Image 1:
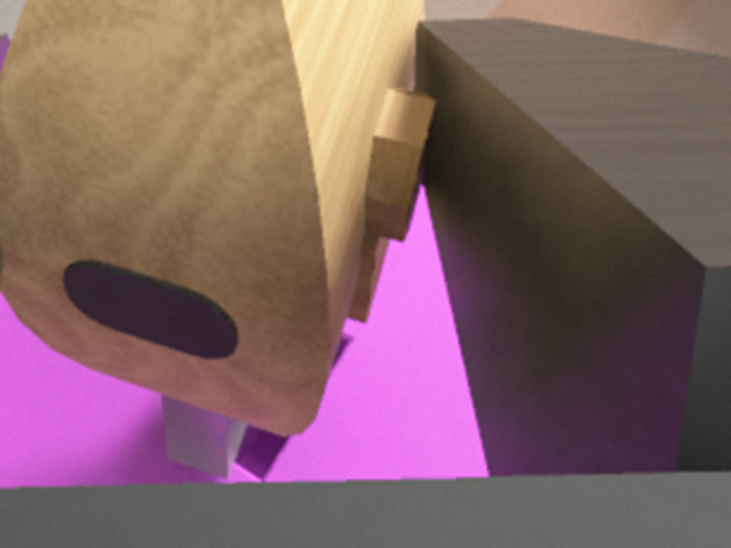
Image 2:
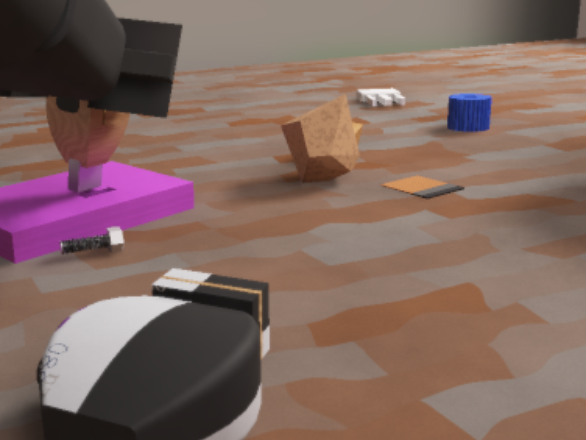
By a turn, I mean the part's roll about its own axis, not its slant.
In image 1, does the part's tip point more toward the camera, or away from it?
Away
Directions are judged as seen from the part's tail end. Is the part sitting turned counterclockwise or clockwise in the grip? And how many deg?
Clockwise, 20.8°
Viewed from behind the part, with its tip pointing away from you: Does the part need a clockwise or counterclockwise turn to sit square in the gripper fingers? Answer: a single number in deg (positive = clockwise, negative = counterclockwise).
-20.8
